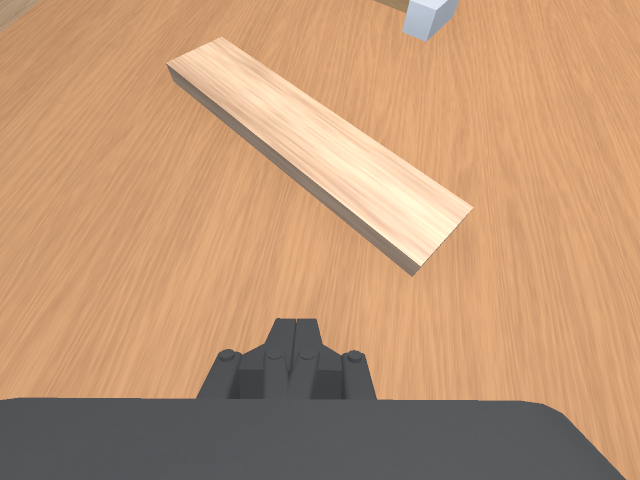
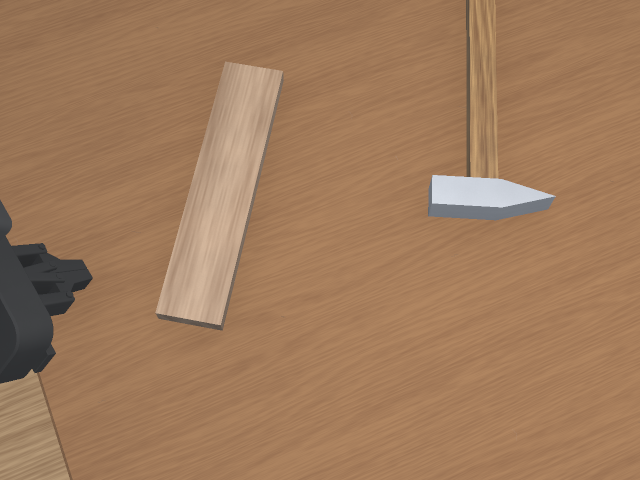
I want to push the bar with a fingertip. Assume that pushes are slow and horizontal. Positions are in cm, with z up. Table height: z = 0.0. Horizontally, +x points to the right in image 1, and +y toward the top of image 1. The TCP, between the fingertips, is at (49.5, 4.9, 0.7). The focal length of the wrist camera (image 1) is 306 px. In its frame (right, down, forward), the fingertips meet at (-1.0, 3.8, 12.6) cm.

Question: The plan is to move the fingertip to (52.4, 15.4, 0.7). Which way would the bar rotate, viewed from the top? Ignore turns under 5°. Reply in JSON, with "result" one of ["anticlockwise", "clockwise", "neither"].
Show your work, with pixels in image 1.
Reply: The push goes from (296, 332) to (354, 145).
In image 1, it goes mostly up.
The center of mass is at (298, 133).
The push's line passes right of the center of mass.
Pushing up, right of the center of mass, turns it counterclockwise.
Answer: {"result": "anticlockwise"}
